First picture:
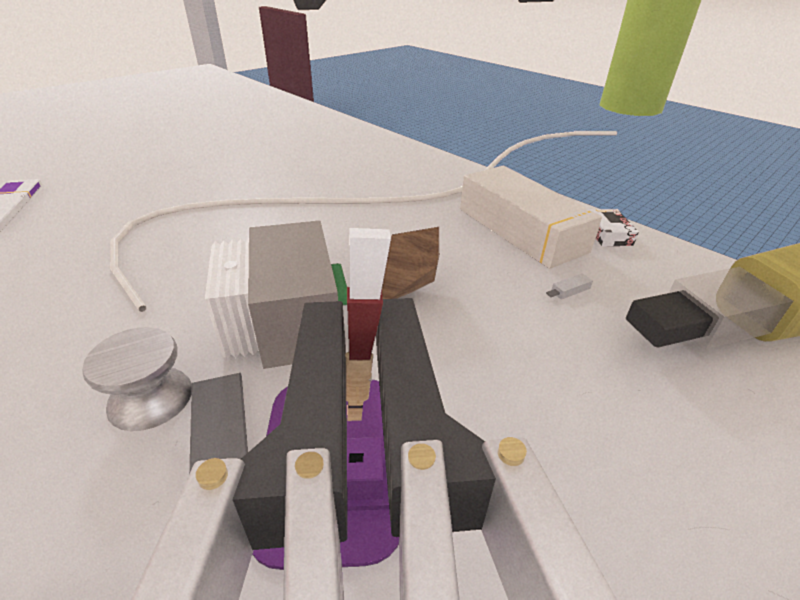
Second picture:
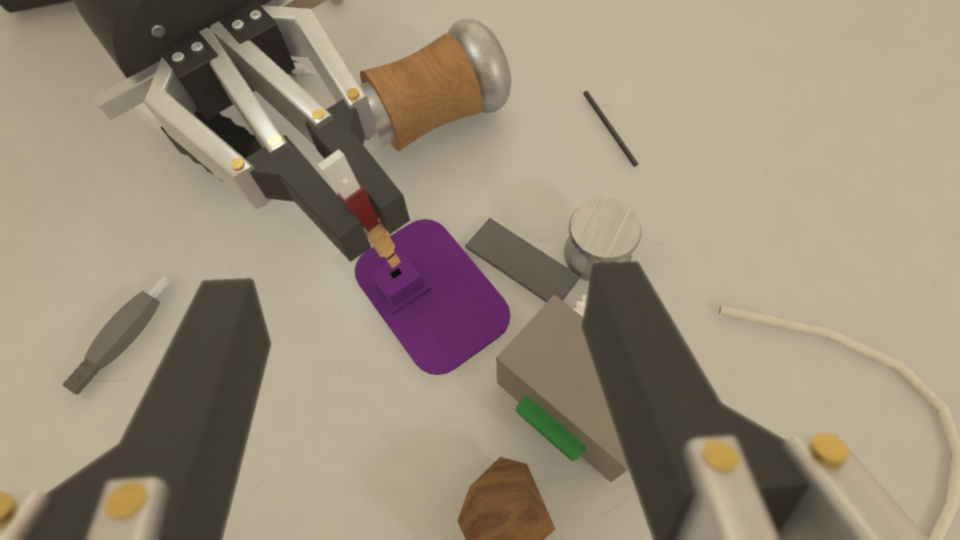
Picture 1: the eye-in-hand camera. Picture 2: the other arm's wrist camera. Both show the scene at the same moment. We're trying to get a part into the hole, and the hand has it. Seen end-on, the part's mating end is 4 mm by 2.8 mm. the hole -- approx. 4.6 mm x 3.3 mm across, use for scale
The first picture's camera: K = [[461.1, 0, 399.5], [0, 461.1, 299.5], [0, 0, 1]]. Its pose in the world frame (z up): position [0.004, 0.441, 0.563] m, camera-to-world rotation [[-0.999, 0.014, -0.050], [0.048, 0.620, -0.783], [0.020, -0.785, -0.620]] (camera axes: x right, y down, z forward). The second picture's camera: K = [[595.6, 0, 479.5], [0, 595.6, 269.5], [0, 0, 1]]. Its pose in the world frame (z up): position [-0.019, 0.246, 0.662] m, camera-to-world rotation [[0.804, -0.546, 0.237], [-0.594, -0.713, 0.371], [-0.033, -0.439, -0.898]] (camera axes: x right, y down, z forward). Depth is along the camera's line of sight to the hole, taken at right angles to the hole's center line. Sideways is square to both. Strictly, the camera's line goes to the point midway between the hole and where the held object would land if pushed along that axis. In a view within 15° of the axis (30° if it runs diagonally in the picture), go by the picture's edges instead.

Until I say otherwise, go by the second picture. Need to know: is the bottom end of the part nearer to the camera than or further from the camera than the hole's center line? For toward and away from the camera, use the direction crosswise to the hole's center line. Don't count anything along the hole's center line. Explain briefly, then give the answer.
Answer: The second picture: tip at (394, 262), hole at (396, 273)
The first picture: tip at (354, 416), hole at (356, 457)
Let g be the gap along the axis, d the offset away from the second picture's camera, and s the offset to the right in the second picture
s ≈ 1.0 mm
In the second picture it looks 4.0 mm out along the axis: 0.46 g + 0.89 d = 4.0
In the first picture it looks 11.4 mm out along the axis: 0.54 g - 0.79 d + 0.29 s = 11.4
Solving: g = 15.5 mm, d = -3.5 mm
So: Nearer
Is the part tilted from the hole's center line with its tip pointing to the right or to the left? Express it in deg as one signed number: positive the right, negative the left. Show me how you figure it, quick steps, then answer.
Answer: Tip at (394, 262)
50 mm back along its center line: (349, 190)
If it were straight, that would be at (369, 192)
The difference has a component of 17.9 px to the left
At about 3.14 px/mm, that's 17.9 / 3.14 = 5.7 mm
Its rear end leans asin(5.7 / 50) = 7° that way, so its tip points to the right
So: +7
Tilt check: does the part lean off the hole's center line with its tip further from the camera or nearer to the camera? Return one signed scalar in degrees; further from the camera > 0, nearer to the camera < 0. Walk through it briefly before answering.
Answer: Tip at (394, 262)
50 mm back along its center line: (349, 190)
If it were straight, that would be at (369, 192)
The difference has a component of 9.9 px further from the camera
At about 2.56 px/mm, that's 9.9 / 2.56 = 3.9 mm
Its rear end leans asin(3.9 / 50) = 4° that way, so its tip points nearer to the camera
So: -4
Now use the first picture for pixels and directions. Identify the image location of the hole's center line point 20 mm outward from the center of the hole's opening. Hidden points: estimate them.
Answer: (353, 416)
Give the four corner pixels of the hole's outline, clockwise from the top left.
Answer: (348, 453), (363, 452), (363, 462), (348, 462)
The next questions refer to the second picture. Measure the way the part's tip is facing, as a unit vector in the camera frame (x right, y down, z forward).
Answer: [0.17, 0.46, 0.87]
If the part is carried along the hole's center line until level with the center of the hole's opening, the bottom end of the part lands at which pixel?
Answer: (400, 279)
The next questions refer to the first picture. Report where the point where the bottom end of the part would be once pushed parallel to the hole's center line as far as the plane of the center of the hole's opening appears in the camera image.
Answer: (356, 447)
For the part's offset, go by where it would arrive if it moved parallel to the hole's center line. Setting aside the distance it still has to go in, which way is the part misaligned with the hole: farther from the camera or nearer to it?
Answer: Farther
